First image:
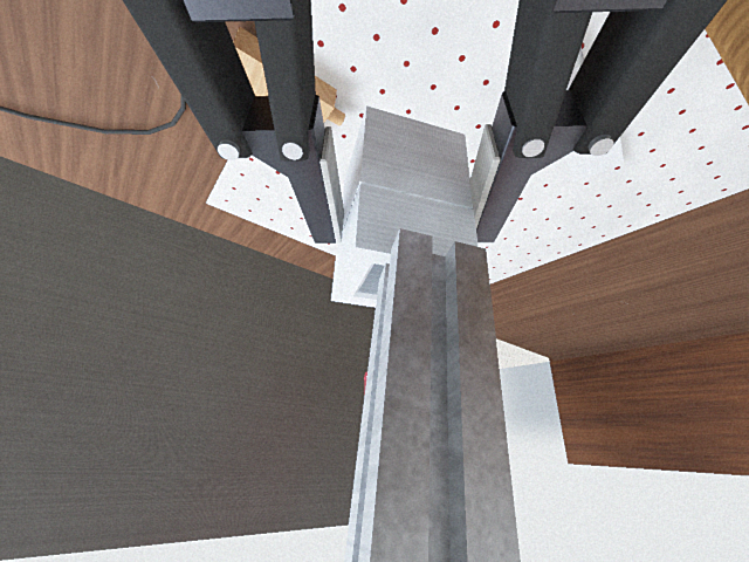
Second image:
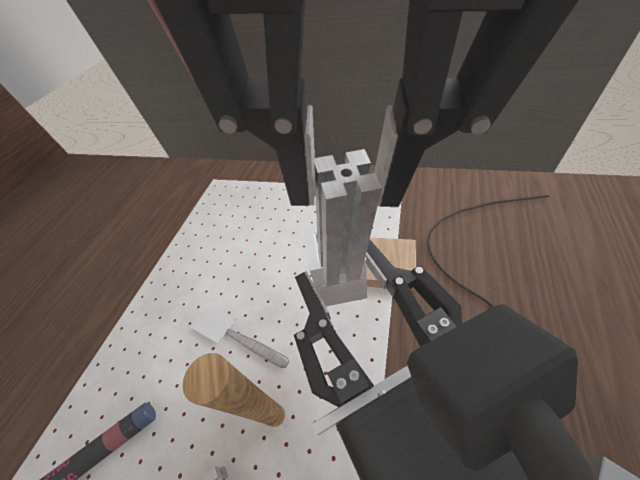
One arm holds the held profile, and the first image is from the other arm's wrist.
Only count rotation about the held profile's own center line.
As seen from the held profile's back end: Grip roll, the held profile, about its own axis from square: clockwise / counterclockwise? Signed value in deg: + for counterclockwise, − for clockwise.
15
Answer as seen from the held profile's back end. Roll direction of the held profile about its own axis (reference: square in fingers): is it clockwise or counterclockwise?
counterclockwise
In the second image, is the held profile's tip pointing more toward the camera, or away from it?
away
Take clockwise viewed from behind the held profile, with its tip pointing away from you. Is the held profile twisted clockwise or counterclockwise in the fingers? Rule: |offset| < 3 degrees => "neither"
counterclockwise
